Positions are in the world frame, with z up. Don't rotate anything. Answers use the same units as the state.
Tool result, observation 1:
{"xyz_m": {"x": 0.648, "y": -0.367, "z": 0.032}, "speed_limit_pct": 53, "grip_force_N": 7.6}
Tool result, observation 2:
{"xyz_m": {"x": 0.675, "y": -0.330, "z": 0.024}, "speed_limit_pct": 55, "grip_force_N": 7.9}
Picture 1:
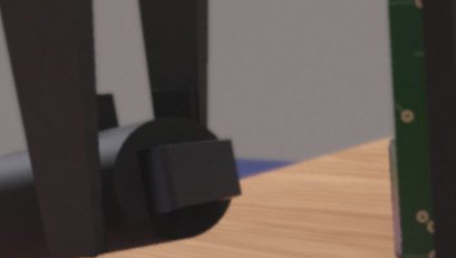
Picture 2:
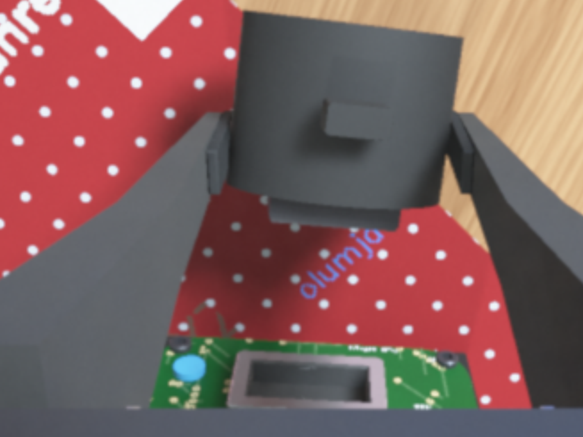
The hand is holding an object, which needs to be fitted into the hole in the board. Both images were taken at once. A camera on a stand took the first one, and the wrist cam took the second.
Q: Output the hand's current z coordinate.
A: 0.024 m
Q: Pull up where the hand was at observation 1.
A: {"x": 0.648, "y": -0.367, "z": 0.032}
